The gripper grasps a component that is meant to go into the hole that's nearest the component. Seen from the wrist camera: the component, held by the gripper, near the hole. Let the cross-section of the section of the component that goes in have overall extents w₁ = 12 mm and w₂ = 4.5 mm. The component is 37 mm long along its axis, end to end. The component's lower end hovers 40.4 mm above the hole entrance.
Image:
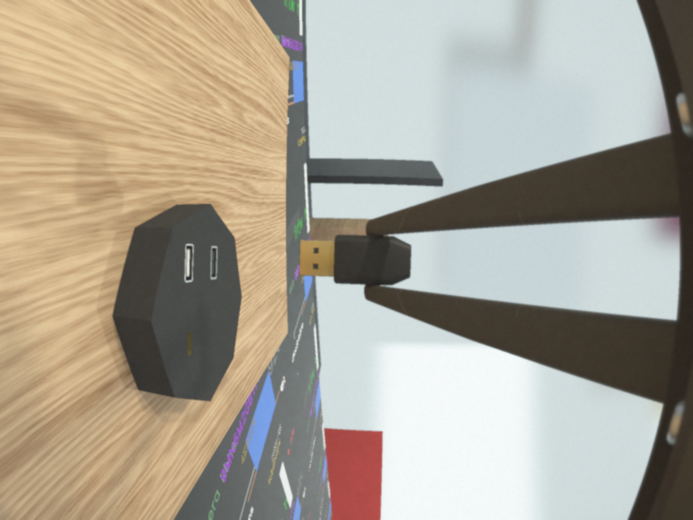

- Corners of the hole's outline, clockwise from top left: x=186, y=244, x=192, y=245, x=192, y=280, x=185, y=281
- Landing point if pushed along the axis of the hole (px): x=195, y=254
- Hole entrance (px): x=189, y=263
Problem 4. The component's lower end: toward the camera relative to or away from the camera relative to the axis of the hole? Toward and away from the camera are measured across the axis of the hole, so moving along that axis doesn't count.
Away
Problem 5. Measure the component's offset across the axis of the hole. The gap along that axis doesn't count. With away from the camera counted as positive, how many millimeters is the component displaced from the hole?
4.7 mm
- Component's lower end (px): x=300, y=257
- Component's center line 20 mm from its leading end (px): x=358, y=259
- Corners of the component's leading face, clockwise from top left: x=299, y=240, x=302, y=240, x=301, y=275, x=298, y=275
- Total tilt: 0°
